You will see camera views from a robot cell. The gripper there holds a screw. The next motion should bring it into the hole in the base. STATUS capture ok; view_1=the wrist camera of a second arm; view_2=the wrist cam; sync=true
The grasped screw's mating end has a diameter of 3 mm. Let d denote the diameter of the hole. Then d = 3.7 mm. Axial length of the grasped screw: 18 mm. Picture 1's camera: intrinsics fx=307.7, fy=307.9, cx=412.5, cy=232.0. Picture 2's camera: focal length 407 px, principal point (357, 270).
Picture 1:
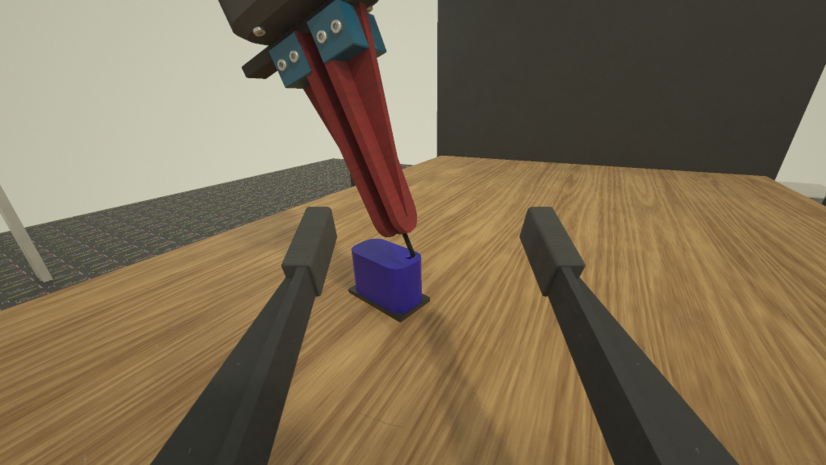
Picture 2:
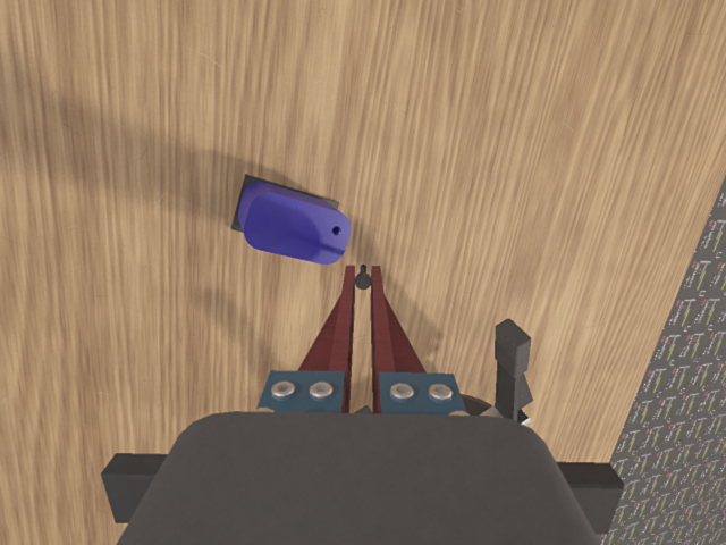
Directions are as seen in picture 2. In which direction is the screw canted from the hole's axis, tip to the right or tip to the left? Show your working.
Tip at (363, 267)
10 mm back along its center line: (363, 274)
If it were straight, that would be at (371, 274)
The difference has a component of 7.4 px to the left
At about 2.1 px/mm, that's 7.4 / 2.1 = 3.5 mm
Its back end leans asin(3.5 / 10) = 20° that way, so its tip points to the right
Answer: right
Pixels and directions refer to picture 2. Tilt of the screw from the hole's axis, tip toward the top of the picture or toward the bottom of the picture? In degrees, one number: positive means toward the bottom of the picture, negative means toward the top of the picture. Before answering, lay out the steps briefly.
Tip at (363, 267)
10 mm back along its center line: (363, 274)
If it were straight, that would be at (371, 274)
The difference has a component of 0.2 px toward the bottom of the picture
At about 2.07 px/mm, that's 0.2 / 2.07 = 0.1 mm
Its back end leans asin(0.1 / 10) = 1° that way, so its tip points toward the top of the picture
Answer: -1
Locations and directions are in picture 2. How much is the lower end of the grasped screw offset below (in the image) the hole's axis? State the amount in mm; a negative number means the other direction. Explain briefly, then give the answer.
Tip at (363, 267), hole at (336, 230)
Gap along the axis ≈ 9.9 mm
Pushed straight in, it lands at (356, 260)
Its miss has a component of 31.6 px toward the bottom of the picture
Scale that way ≈ 1.98 px/mm
Offset = 31.6 / 1.98 = 16.0 mm
Answer: 16.0
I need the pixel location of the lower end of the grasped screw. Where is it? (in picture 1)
(413, 256)
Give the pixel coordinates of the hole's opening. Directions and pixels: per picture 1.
(408, 257)
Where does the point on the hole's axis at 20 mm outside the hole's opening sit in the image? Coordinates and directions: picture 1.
(407, 227)
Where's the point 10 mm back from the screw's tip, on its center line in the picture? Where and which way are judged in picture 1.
(407, 240)
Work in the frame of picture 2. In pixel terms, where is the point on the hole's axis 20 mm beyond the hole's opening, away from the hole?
(350, 242)
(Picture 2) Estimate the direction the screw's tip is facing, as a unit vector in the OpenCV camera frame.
[0.02, -0.37, 0.93]
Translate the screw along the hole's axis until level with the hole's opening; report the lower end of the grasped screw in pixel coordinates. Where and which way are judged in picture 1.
(414, 272)
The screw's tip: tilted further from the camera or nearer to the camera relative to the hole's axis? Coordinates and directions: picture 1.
nearer
